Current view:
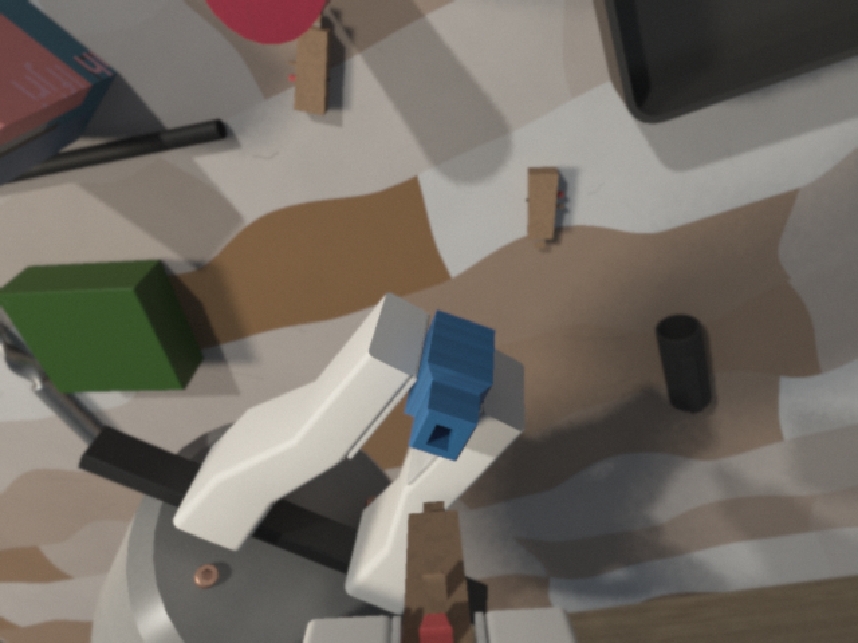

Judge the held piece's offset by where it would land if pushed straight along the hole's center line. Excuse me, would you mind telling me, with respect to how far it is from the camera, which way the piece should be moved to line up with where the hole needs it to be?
Nearer the camera
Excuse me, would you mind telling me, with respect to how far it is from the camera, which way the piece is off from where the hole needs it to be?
Too far from the camera
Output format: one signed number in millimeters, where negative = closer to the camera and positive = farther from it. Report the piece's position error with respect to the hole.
3.9
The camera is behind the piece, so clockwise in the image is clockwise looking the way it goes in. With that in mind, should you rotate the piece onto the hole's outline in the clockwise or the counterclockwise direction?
Rotate it in the clockwise direction.
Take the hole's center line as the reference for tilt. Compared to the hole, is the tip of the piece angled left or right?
Left.
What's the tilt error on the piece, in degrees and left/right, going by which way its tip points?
7° left
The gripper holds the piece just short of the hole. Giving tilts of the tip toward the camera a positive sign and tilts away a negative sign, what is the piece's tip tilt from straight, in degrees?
-14°
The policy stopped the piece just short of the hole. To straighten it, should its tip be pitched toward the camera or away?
Its tip should be pitched toward the camera.
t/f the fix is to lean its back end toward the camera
false
